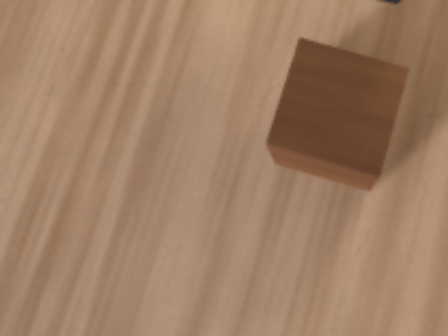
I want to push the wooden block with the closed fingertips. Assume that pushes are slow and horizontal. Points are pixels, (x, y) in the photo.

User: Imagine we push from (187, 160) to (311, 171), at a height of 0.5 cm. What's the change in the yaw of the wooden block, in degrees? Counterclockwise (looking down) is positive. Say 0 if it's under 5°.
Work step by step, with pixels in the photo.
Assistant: In the photo, it goes mostly right.
The center of mass is at (337, 119). Projected to the push's height, it's at (336, 128).
The push's line passes below the center of mass.
Pushing right, below the center of mass, turns it counterclockwise.
Answer: 38
